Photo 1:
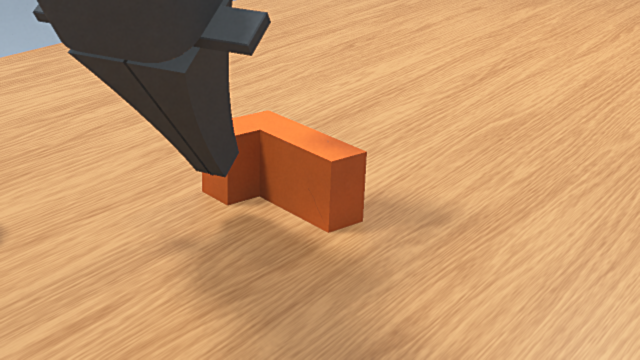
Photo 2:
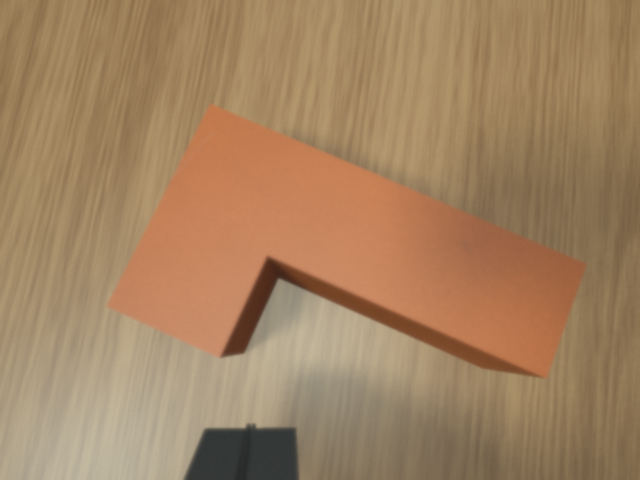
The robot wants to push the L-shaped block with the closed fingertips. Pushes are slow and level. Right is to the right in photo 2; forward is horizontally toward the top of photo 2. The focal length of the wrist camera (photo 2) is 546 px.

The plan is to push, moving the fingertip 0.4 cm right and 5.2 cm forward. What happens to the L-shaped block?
It slides, and turns clockwise by about 45° (seen from above).

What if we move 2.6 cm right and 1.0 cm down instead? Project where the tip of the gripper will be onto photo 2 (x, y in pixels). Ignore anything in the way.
[393, 443]

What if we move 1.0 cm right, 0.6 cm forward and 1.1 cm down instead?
[308, 408]

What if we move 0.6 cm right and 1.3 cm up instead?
[285, 472]

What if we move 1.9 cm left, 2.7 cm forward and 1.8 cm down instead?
[175, 305]
